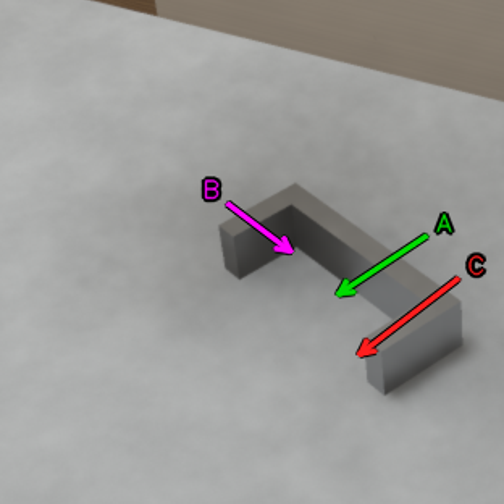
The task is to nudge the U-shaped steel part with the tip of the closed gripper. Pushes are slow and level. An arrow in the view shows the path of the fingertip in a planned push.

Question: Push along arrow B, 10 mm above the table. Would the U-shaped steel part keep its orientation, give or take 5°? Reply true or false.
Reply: true
